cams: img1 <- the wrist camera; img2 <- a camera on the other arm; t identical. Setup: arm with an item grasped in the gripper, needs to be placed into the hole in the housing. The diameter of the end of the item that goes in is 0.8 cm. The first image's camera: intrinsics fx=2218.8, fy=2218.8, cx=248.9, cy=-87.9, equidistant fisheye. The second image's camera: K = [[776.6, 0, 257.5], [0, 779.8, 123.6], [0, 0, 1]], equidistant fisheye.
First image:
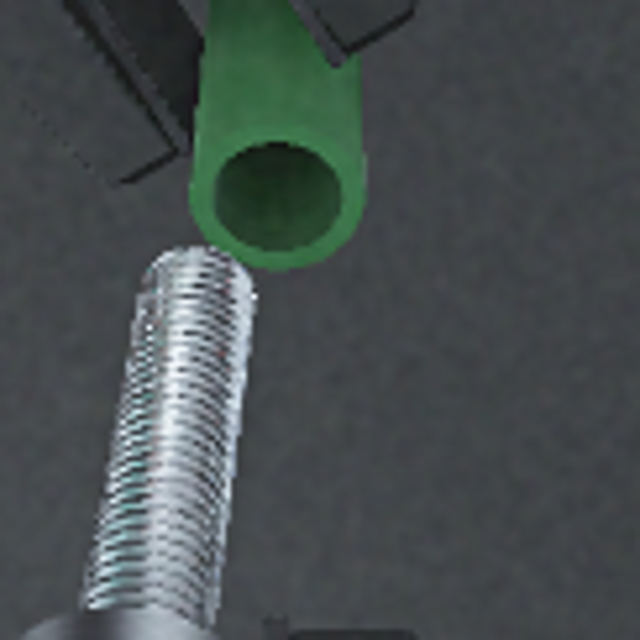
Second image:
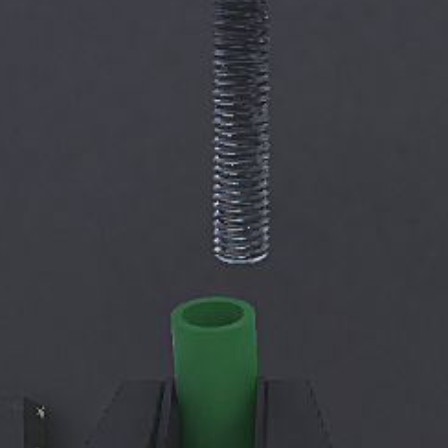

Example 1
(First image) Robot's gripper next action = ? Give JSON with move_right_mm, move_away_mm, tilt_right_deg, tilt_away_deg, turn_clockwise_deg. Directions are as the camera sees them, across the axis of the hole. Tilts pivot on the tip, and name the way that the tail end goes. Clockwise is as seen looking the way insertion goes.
{"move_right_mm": 5.1, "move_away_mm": -1.3, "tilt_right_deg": 2, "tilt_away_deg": 0, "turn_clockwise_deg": 0}
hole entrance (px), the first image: [276, 197]
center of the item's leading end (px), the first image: [199, 289]
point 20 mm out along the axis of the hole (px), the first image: [270, 363]
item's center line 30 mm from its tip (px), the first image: [151, 583]
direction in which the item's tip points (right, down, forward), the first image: [0.07, -0.43, 0.90]
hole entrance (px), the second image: [212, 313]
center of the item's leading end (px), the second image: [241, 254]
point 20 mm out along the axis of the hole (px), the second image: [206, 186]
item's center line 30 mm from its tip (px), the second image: [241, 45]
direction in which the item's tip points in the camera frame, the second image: [0.00, 0.98, 0.21]
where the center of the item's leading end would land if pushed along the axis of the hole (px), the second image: [244, 319]
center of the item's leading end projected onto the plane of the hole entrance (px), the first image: [206, 208]
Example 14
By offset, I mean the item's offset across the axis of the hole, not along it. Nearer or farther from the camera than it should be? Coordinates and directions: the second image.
nearer
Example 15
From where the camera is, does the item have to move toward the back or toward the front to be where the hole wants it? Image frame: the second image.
back
